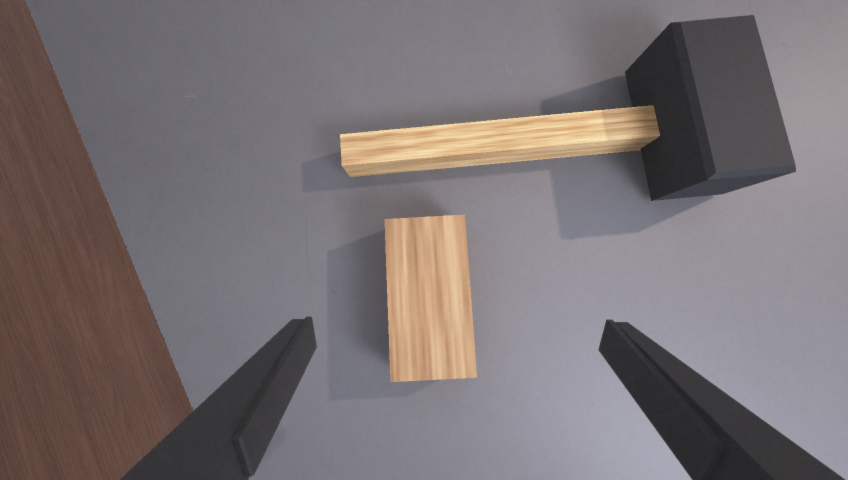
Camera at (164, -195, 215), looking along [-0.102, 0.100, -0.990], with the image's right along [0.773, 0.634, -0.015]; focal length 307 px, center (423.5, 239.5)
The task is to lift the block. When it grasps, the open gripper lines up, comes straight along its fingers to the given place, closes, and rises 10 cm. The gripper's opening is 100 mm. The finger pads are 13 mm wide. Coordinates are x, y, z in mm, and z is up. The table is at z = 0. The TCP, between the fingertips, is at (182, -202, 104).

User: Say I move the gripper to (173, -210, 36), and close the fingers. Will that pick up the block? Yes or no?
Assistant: No

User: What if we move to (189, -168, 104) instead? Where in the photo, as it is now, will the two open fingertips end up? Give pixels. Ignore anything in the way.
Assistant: (390, 269) and (671, 271)

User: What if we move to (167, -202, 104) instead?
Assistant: (283, 303) and (565, 306)

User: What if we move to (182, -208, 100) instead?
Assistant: (307, 343) and (586, 346)

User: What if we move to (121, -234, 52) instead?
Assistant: (224, 288) and (413, 290)
